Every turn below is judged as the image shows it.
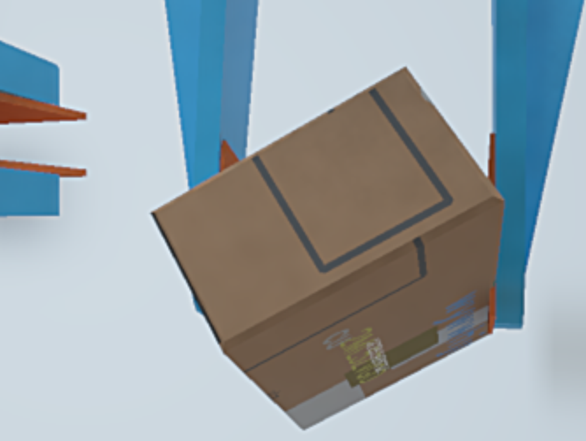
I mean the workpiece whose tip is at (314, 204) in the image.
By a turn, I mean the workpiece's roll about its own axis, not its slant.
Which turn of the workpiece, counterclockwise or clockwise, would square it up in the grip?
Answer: Clockwise
